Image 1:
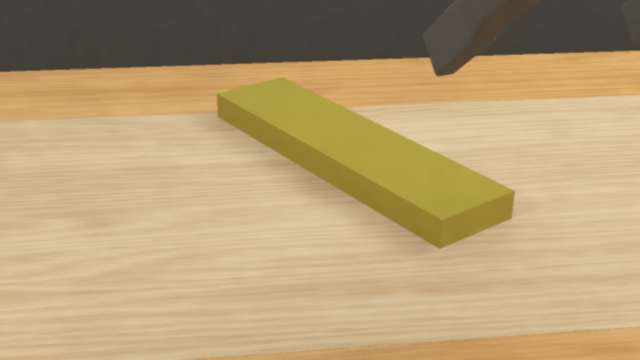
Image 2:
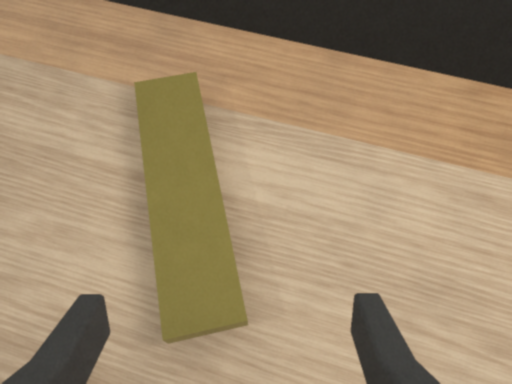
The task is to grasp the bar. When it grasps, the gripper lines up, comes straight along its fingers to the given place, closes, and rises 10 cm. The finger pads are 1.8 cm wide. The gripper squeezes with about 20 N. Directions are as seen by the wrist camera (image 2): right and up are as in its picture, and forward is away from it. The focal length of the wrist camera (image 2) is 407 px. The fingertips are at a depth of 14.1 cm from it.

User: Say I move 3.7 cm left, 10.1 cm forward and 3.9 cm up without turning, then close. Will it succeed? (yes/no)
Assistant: yes

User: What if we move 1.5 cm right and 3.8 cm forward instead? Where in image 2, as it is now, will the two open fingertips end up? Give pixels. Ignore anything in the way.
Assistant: (171, 289) and (365, 288)
